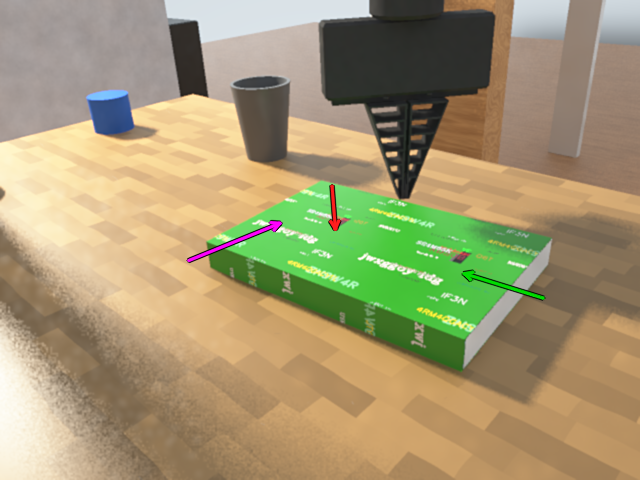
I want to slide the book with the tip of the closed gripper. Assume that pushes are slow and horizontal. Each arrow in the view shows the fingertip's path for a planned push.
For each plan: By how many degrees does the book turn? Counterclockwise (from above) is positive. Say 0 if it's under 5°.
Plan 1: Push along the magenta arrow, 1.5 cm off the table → -26
